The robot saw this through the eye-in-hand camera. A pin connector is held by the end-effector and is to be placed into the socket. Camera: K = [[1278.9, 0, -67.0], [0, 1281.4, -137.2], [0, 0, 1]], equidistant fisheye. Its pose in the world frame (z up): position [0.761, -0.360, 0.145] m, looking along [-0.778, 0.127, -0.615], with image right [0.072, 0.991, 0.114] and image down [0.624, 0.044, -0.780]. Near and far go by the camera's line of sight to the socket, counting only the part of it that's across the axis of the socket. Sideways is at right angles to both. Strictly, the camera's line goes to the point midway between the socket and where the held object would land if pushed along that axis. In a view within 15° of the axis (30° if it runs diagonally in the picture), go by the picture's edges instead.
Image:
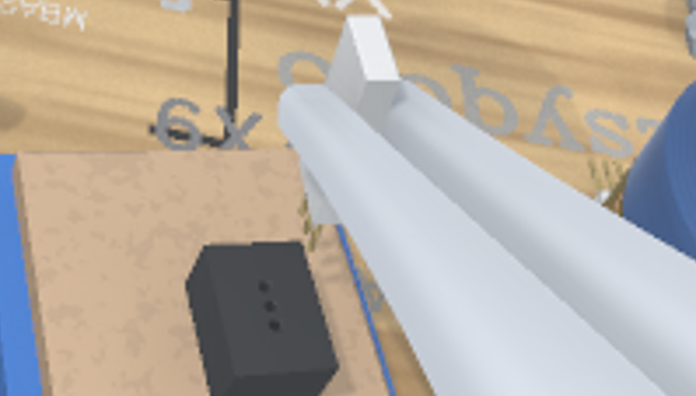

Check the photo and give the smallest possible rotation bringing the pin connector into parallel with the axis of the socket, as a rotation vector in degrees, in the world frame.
[-7, -1, 0]
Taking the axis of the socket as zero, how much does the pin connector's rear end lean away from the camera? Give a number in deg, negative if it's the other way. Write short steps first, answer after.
If it were straight, the pin connector would be seen about 41° from end-on
It's seen about 37° from end-on
Its rear end leans 41 - 37 = 4° towards the camera, so its leading end points away from the camera
Answer: -4
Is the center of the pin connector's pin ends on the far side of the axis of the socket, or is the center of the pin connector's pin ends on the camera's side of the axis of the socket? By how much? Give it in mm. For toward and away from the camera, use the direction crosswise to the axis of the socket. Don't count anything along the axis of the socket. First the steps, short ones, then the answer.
Leading end at (305, 231), socket at (270, 305)
Gap along the axis ≈ 0.3 mm
Pushed straight in, it lands at (305, 232)
Its miss has a component of 80.6 px away from the camera
Scale that way ≈ 6.83 px/mm
Offset = 80.6 / 6.83 = 11.8 mm
Answer: far side, 11.8 mm
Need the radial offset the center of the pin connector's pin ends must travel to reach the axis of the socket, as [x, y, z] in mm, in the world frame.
[9.7, -6.8, 0.0]
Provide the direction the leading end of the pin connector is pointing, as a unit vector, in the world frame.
[-0.02, 0.12, -0.99]
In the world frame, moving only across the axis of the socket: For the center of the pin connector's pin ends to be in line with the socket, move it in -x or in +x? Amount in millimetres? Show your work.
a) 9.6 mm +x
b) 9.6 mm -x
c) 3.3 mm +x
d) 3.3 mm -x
Move right ≈ 0.7 mm, along [0.62, 0.78, 0.00]
Move away from the camera ≈ -11.8 mm, along [-0.78, 0.62, 0.00]
x: 0.7 × 0.62 + -11.8 × -0.78 = 9.6 mm
Answer: a
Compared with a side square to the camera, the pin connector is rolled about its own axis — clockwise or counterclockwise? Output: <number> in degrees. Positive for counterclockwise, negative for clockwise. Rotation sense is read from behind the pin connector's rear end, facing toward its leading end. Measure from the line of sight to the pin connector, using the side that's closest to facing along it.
28
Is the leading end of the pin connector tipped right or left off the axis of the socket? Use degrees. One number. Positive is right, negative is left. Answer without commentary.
5
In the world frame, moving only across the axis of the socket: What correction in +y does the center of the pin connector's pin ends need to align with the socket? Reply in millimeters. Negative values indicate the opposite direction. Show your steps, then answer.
Move right ≈ 0.7 mm, along [0.62, 0.78, 0.00]
Move away from the camera ≈ -11.8 mm, along [-0.78, 0.62, 0.00]
y: 0.7 × 0.78 + -11.8 × 0.62 = -6.8 mm
Answer: -6.8
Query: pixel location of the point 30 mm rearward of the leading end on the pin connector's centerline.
(369, 59)
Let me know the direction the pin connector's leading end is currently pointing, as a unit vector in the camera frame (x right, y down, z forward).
[0.00, 0.77, 0.64]
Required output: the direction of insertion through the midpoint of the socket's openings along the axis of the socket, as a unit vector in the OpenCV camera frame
[-0.11, 0.78, 0.62]
